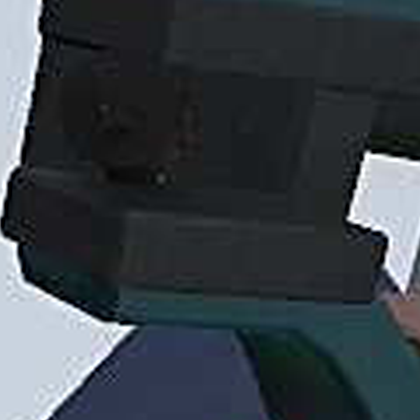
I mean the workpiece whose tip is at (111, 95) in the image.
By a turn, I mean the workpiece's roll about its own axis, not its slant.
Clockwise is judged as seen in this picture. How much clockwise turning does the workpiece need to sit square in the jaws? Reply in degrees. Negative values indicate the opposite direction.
18

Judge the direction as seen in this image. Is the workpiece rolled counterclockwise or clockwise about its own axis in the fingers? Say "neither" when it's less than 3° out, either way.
Counterclockwise
